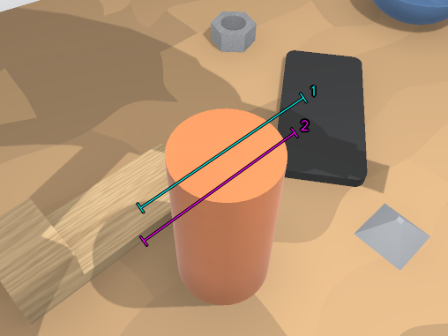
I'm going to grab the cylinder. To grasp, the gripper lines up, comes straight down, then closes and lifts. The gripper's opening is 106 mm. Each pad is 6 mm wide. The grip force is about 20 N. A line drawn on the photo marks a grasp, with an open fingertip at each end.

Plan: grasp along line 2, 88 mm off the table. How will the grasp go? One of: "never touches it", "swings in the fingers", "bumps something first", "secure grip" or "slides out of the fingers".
secure grip
